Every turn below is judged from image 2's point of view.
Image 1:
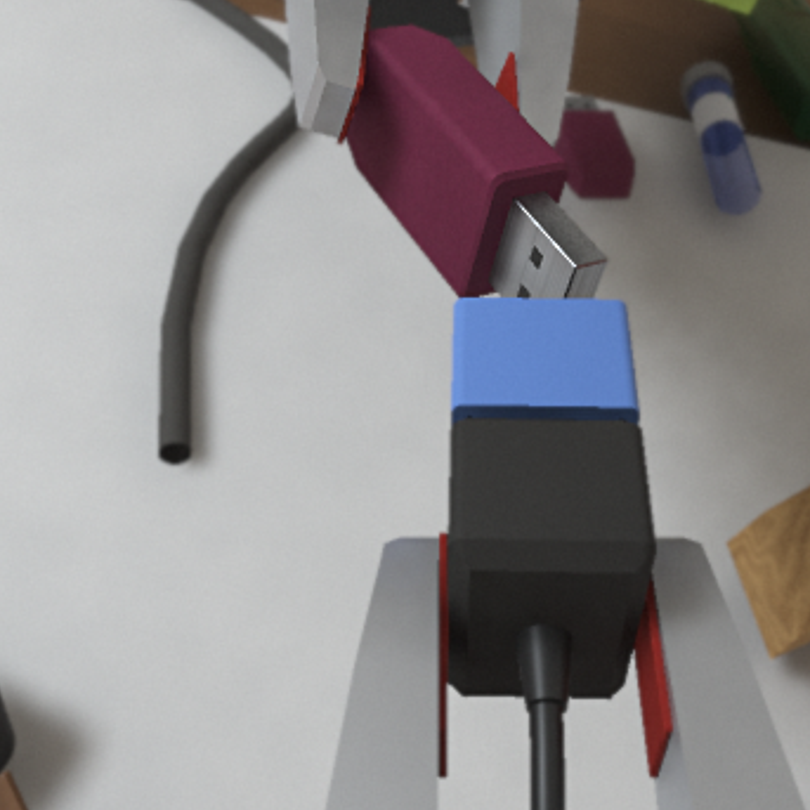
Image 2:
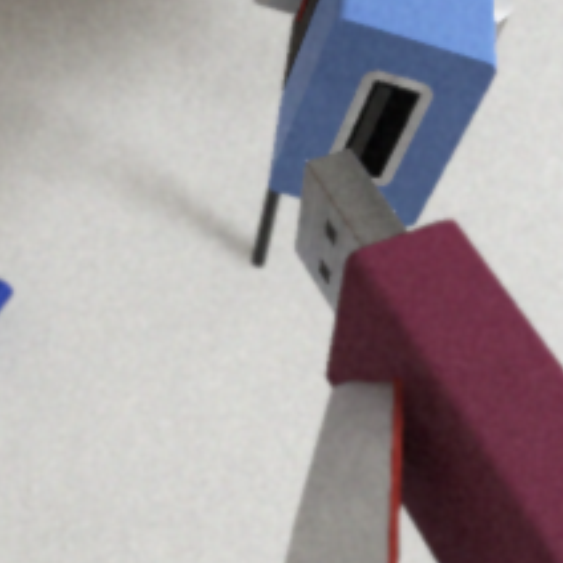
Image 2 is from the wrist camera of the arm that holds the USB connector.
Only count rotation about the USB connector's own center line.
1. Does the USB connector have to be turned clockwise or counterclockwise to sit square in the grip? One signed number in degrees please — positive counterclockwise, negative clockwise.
9
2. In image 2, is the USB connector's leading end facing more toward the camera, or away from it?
Away
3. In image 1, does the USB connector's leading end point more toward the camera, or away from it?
Toward
